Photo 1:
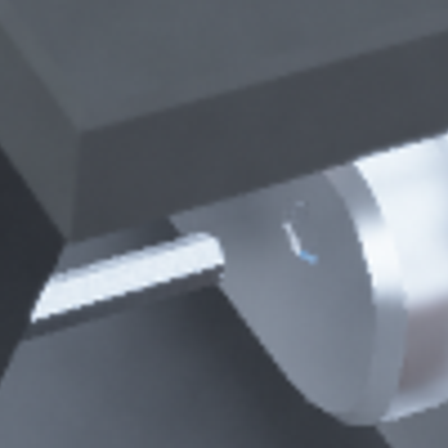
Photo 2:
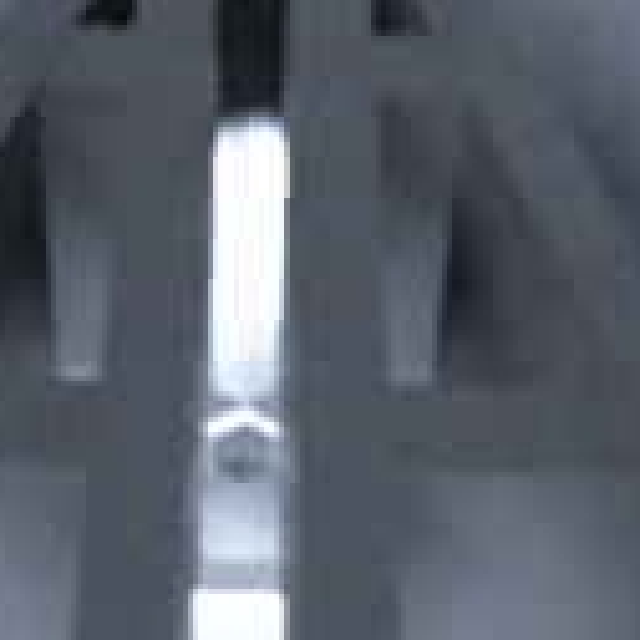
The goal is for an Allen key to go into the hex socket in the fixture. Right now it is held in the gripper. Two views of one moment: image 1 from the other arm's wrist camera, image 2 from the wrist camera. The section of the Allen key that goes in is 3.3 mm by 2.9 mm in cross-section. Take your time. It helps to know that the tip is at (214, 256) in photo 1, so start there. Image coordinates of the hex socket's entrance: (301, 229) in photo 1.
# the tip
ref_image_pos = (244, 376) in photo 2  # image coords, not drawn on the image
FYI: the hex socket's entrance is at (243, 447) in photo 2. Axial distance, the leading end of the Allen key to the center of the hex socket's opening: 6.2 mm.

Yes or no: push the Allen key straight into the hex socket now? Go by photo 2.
Yes. It's lined up and straight, so slide it straight in.
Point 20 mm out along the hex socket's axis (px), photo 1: (13, 315)
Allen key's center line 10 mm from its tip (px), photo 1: (69, 299)
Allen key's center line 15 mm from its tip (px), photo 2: (249, 182)
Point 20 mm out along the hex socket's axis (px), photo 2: (250, 199)
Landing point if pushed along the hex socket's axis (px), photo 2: (242, 446)
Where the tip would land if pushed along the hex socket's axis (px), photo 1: (301, 230)
